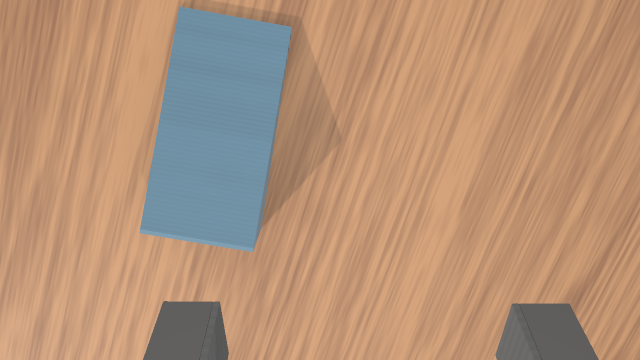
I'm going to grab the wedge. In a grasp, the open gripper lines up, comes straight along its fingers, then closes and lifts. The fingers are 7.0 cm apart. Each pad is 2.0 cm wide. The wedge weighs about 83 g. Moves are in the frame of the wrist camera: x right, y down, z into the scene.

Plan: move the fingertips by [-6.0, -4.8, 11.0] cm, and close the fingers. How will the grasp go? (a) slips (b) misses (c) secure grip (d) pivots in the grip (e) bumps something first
c

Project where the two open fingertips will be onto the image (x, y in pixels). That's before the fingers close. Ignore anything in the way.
[143, 157] and [290, 157]
